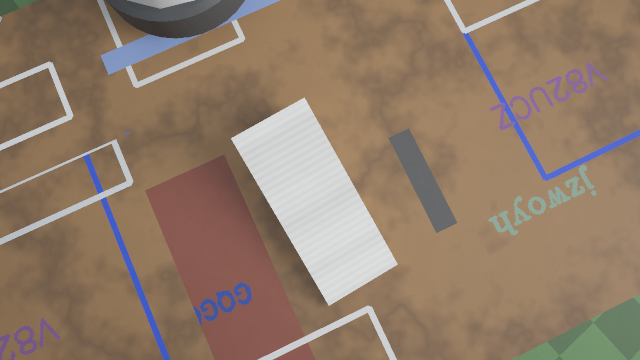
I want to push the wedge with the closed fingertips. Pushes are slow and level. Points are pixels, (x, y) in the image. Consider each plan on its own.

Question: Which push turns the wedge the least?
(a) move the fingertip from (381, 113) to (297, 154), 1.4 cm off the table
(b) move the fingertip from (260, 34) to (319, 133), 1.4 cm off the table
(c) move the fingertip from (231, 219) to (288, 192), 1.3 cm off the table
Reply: (c)
